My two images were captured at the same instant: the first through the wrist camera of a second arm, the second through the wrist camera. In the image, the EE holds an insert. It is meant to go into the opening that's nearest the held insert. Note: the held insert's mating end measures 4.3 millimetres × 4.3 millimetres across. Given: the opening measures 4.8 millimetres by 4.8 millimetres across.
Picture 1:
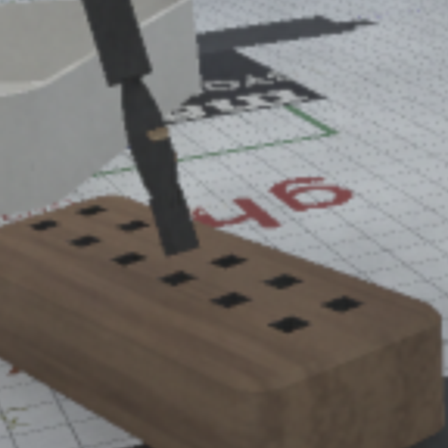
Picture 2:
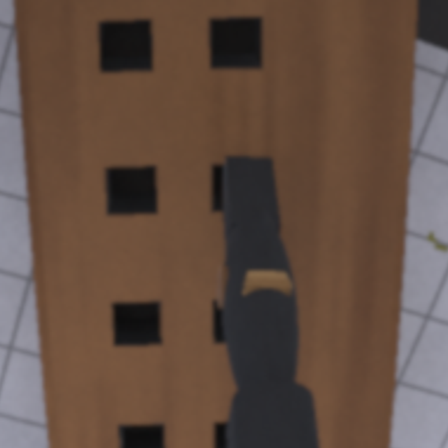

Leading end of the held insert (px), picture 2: (246, 173)
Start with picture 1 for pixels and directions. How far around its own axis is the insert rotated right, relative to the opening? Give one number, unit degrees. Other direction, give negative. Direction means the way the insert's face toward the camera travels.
-5
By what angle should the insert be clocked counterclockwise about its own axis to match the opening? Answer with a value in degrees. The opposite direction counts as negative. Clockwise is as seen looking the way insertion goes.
5
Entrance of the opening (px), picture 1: (177, 278)
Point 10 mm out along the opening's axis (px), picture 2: (245, 222)
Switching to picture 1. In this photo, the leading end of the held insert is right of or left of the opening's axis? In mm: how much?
1.3 mm right
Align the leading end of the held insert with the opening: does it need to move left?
Yes
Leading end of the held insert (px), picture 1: (182, 252)
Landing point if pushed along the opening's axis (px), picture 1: (186, 283)
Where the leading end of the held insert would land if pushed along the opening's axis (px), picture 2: (241, 156)
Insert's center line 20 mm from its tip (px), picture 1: (146, 132)
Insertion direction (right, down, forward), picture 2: [-0.02, -0.49, 0.87]
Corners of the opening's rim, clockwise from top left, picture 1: (157, 279), (180, 271), (197, 277), (173, 286)
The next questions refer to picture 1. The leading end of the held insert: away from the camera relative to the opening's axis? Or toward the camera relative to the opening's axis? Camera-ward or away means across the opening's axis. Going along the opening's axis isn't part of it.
Toward
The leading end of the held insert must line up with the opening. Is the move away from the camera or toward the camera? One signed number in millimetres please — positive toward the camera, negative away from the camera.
-2.9
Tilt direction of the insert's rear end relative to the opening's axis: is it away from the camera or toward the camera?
Away
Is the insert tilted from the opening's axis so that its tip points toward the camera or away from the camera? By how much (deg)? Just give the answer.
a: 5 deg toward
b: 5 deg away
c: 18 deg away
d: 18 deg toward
d
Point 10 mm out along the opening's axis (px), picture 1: (171, 220)
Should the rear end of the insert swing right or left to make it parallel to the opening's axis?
Right
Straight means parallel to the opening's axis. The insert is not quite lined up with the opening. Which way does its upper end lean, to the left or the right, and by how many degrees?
To the left, 11°
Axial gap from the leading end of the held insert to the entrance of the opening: 5.4 mm
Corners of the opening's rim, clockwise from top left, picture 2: (212, 165), (261, 164), (261, 210), (213, 211)
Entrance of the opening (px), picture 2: (237, 187)
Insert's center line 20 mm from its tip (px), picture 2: (261, 330)
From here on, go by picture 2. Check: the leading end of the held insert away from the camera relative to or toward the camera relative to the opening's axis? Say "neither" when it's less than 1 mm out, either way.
Toward
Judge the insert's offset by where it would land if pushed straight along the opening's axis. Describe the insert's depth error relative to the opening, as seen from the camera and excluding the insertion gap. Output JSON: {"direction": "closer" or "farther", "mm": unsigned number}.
{"direction": "closer", "mm": 3.0}
